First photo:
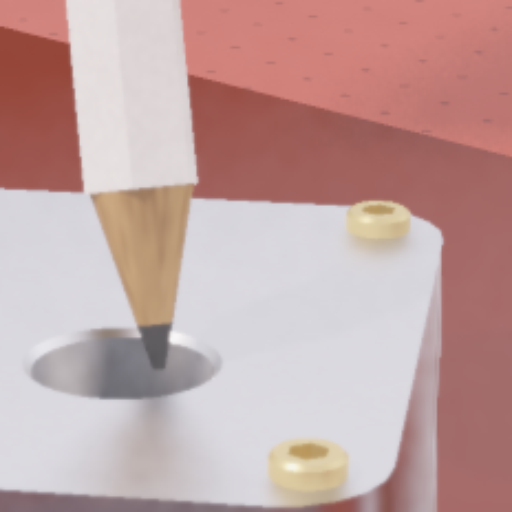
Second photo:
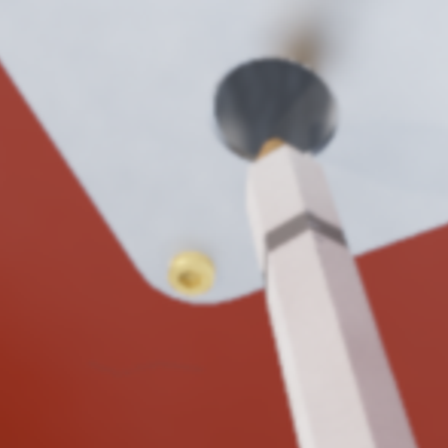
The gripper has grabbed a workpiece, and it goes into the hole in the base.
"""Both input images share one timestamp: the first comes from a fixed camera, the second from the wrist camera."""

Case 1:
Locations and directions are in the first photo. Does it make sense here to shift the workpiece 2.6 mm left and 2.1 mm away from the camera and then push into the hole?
Not yet. Swing the workpiece's back end 6° right and 18° toward the camera, pivoting on its leading end. Then make that move, and guide it straight in.

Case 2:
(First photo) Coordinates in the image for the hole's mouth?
(122, 362)

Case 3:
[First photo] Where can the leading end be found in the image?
(159, 369)

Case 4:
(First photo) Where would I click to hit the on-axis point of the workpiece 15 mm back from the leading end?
(138, 161)

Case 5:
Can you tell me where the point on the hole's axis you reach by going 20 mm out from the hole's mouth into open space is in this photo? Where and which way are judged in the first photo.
(121, 96)

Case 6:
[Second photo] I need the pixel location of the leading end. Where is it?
(271, 140)

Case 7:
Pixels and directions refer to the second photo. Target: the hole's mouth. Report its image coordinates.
(273, 112)

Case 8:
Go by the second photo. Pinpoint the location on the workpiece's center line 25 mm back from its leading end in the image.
(297, 233)

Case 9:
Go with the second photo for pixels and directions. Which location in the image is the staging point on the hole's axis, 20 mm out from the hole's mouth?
(253, 231)

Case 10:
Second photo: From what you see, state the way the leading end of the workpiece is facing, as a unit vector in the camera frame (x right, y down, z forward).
[-0.22, -0.21, 0.95]

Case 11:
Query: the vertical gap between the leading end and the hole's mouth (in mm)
0.3 mm

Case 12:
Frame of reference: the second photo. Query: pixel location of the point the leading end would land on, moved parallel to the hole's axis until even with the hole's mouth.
(272, 138)

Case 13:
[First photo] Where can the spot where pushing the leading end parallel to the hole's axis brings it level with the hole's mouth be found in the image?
(159, 373)

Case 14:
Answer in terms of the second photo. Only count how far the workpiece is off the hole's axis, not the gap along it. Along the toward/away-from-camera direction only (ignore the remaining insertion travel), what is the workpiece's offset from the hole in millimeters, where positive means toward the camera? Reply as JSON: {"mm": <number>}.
{"mm": -3.4}

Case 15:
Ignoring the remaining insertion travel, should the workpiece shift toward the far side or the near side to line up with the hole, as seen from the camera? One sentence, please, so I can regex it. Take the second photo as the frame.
It should shift toward the near side.

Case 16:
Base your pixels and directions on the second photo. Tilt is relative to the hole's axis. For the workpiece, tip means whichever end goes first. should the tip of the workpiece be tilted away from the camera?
no
